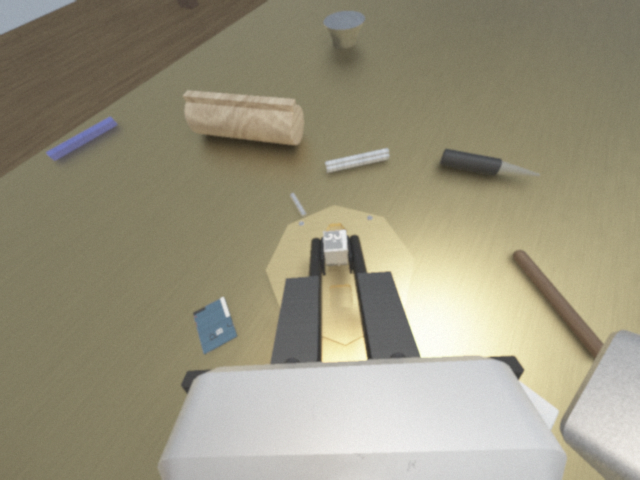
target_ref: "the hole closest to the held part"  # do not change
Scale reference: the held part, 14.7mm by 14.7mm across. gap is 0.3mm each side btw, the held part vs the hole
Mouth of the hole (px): (338, 261)
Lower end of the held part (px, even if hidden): (336, 256)
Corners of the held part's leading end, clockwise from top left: (326, 249), (344, 247), (346, 264), (327, 265)
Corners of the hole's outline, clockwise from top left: (327, 253), (347, 251), (349, 270), (328, 271)
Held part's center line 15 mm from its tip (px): (335, 246)
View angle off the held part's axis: 26°
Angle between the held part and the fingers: 62°
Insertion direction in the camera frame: [0.09, 0.49, 0.87]
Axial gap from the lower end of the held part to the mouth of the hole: 10.2 mm
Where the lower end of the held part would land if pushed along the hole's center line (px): (336, 262)
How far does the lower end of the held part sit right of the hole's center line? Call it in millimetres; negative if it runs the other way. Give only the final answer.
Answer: -1.1
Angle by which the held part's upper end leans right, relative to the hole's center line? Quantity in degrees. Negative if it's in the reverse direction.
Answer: 0
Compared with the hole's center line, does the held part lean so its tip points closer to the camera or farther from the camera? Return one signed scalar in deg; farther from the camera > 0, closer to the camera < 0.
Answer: 0
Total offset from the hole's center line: 1.3 mm
